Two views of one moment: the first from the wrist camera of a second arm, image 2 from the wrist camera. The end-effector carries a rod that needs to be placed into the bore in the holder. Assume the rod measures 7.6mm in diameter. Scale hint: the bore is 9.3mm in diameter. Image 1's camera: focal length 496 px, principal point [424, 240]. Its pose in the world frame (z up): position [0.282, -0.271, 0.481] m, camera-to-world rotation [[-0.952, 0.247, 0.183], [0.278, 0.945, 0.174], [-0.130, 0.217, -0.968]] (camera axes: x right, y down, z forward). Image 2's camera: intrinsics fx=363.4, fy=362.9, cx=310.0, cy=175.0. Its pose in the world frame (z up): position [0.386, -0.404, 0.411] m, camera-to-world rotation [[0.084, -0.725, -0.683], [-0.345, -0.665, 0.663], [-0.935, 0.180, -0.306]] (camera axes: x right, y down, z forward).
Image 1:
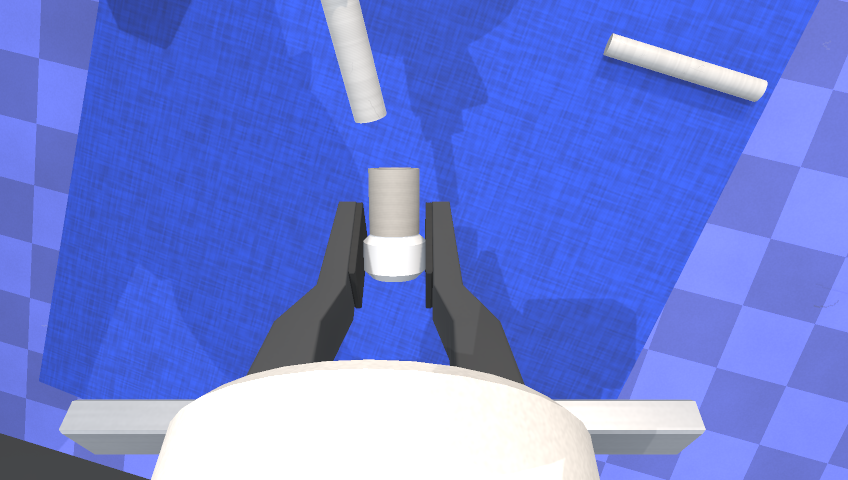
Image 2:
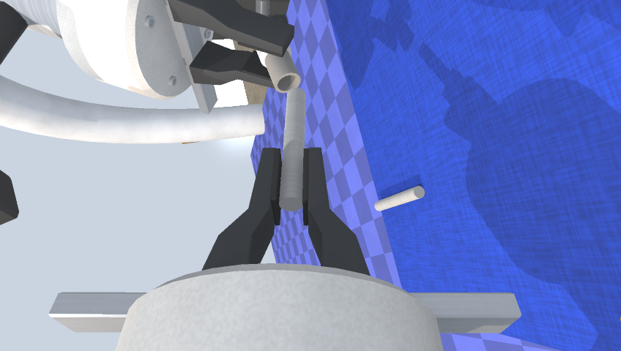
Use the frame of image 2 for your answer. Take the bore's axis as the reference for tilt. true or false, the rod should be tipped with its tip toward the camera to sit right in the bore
true

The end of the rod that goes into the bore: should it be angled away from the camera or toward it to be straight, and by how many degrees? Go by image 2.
Toward the camera, 17°

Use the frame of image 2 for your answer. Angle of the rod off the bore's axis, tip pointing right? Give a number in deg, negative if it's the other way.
16

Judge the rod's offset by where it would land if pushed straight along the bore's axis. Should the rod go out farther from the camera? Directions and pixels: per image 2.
Yes

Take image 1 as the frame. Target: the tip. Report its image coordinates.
[370, 117]

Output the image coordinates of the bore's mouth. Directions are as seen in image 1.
[393, 168]

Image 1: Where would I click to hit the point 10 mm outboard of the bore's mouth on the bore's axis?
[393, 125]

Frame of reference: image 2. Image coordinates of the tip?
[296, 95]

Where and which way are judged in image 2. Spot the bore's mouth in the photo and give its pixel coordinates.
[287, 83]

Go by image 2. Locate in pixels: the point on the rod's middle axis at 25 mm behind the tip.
[294, 137]

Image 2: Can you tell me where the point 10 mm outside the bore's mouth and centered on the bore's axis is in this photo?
[294, 100]

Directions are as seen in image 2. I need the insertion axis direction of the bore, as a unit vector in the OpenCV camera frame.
[-0.34, -0.83, 0.44]

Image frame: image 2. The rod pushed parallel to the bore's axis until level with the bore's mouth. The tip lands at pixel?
[287, 74]

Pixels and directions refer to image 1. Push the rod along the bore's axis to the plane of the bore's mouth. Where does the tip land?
[371, 168]

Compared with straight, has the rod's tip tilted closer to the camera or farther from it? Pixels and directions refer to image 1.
Farther from the camera.

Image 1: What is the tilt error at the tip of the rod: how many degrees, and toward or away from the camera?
20° away from the camera
